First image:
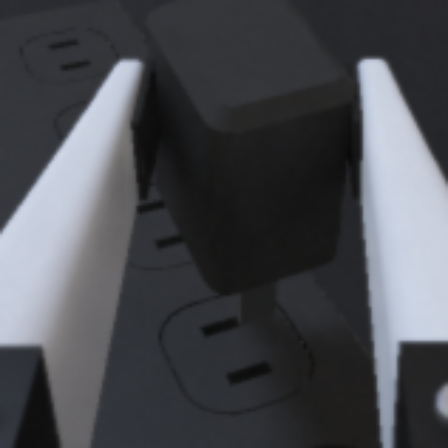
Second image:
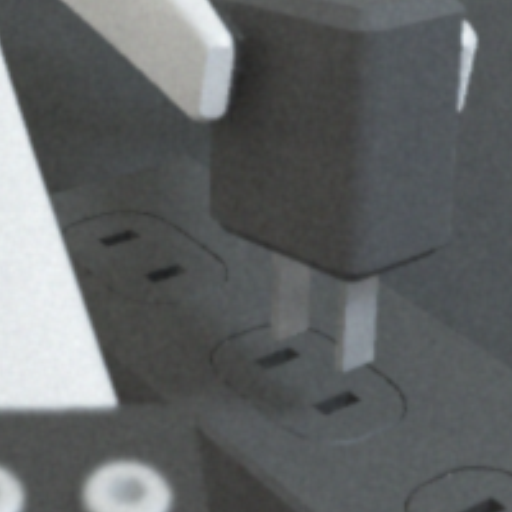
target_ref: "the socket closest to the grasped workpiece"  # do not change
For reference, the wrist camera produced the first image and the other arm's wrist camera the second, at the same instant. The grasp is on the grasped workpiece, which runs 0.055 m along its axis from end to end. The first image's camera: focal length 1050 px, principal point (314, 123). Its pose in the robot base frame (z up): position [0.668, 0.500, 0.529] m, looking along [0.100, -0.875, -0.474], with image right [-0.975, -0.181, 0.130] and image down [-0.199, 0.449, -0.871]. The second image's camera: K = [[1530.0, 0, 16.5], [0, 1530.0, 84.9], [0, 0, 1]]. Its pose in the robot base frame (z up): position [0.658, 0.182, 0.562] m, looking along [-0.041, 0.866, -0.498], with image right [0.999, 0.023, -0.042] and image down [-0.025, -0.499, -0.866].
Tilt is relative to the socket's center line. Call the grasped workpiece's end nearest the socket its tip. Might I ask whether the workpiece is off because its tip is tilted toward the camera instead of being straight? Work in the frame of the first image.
No
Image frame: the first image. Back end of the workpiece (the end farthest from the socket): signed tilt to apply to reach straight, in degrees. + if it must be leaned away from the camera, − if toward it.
10°
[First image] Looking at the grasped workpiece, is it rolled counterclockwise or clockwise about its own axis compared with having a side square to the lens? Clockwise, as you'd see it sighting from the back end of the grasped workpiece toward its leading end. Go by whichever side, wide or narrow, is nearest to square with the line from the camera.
Counterclockwise
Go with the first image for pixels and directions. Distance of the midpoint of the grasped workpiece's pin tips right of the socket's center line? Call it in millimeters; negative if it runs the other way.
+1.5
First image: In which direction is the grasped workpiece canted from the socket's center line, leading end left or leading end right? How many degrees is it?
Left, 3 degrees
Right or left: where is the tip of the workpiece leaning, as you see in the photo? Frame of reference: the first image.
left
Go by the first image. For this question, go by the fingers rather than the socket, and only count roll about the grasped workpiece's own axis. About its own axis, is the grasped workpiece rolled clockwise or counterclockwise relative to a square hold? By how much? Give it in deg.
Counterclockwise, 25 degrees
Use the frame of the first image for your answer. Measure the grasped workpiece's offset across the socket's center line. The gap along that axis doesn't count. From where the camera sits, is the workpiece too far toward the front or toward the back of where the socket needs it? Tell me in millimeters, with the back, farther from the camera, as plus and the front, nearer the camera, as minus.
+4.9 mm
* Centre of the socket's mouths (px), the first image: (235, 349)
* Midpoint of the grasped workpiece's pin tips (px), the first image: (241, 291)
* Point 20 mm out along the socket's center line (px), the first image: (230, 259)
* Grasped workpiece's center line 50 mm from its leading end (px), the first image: (247, 66)
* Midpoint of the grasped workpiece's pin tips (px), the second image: (320, 350)
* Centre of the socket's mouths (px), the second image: (306, 380)
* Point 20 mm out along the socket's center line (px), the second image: (328, 267)
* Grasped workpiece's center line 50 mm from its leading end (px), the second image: (335, 16)
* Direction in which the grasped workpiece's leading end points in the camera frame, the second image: [0.02, 0.96, 0.28]
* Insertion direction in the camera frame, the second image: [-0.07, 0.90, 0.43]
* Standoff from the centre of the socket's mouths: 8.9 mm
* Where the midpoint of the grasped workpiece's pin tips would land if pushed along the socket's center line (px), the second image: (311, 400)
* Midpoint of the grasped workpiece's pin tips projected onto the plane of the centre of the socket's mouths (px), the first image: (243, 329)
